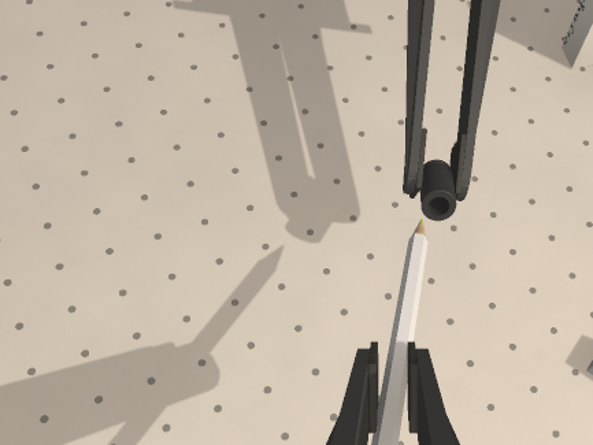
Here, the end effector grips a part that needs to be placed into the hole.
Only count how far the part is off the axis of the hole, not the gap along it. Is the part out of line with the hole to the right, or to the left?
left
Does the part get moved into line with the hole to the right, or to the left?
right
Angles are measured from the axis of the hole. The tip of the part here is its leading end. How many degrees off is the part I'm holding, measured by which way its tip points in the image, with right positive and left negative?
8°
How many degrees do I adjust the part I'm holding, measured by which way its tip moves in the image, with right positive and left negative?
-8°
